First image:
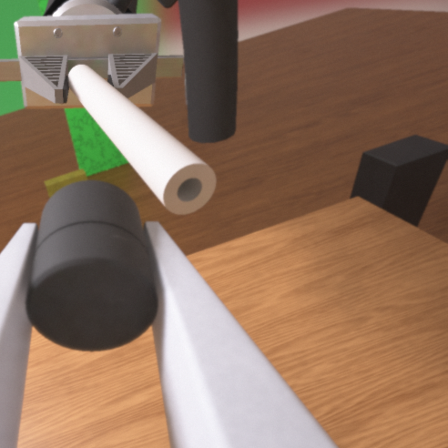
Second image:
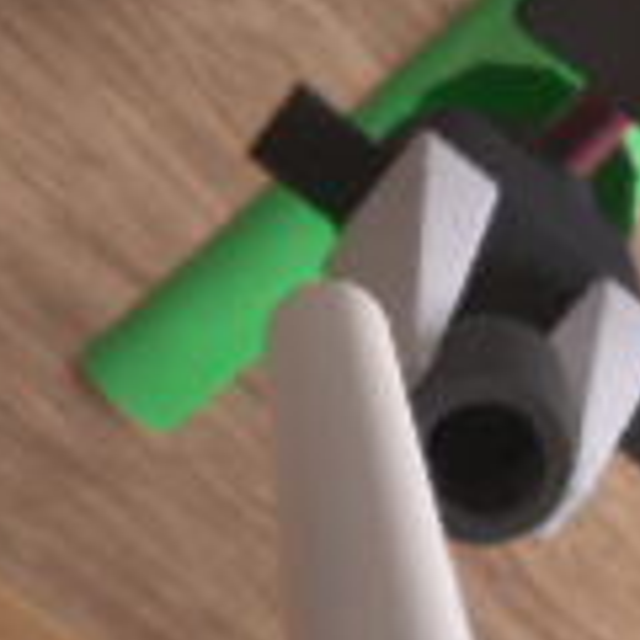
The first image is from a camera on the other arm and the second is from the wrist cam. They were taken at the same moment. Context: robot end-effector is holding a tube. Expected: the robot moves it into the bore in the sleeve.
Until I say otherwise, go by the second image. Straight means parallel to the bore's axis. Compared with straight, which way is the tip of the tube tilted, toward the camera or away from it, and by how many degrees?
Toward the camera, 5°

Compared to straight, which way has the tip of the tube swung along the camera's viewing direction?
Toward the camera

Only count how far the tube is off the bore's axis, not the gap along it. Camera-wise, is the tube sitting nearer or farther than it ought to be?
nearer

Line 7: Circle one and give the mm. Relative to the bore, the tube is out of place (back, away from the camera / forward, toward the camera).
Forward, toward the camera, 13.2 mm

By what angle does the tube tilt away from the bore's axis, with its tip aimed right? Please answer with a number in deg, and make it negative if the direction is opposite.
-13

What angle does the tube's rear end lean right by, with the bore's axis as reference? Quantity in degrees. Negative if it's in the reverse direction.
13

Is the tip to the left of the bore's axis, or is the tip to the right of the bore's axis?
Left

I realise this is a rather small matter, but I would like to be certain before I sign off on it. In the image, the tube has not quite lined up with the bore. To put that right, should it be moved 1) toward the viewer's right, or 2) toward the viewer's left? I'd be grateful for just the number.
1
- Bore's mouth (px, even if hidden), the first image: (90, 224)
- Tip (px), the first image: (189, 190)
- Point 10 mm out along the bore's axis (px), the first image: (90, 203)
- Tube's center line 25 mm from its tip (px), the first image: (152, 152)
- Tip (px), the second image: (324, 337)
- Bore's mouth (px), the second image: (480, 461)
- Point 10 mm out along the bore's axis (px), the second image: (477, 489)
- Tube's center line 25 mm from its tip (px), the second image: (341, 435)
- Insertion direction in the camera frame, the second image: [0.00, -0.36, 0.93]
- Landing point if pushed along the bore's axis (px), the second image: (336, 316)
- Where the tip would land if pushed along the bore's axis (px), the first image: (199, 210)

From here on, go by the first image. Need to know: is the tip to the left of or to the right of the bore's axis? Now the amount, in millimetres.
25.5 mm right

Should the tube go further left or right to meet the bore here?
left
